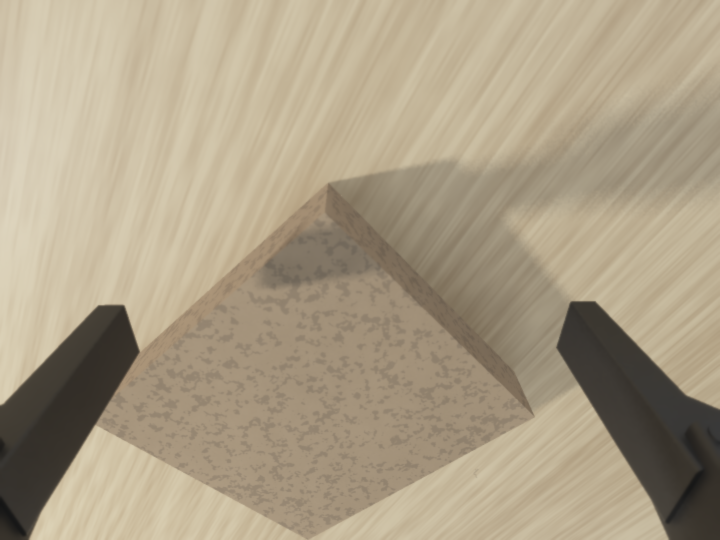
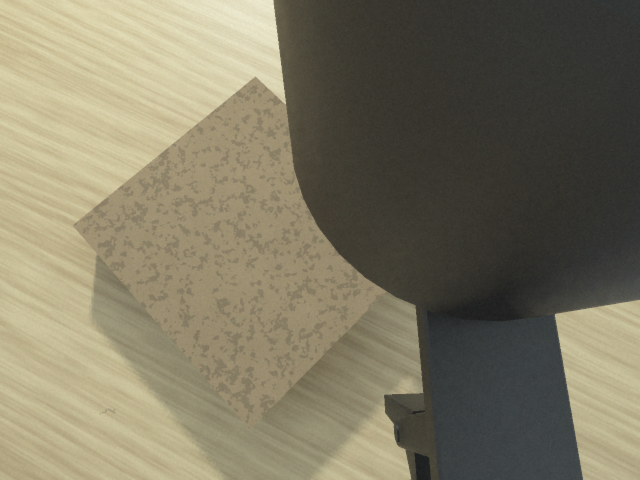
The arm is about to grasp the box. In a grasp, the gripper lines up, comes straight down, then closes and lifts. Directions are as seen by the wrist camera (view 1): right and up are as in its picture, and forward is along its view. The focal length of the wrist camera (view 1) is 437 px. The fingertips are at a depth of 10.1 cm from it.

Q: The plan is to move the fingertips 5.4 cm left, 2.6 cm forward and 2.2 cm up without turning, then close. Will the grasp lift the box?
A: No

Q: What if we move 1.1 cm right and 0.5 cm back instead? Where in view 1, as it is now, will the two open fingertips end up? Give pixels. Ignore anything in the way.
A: [170, 332] and [622, 328]

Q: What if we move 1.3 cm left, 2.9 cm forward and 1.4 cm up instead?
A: [140, 269] and [475, 267]

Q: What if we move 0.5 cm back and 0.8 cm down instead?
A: [120, 370] and [573, 365]
